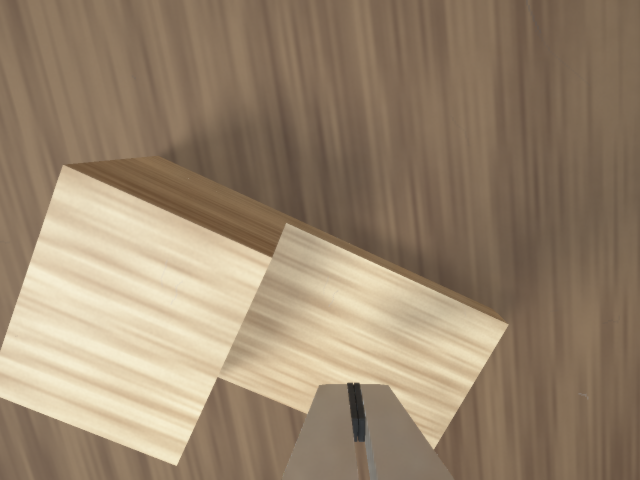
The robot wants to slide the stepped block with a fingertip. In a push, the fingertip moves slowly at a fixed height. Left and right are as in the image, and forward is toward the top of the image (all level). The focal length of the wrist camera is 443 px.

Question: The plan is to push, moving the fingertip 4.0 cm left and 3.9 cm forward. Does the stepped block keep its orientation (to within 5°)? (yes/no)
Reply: no

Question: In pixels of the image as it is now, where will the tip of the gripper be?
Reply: [201, 258]

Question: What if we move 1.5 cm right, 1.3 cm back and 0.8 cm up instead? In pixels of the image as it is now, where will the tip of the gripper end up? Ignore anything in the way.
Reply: [408, 450]

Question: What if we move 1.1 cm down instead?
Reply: [350, 371]
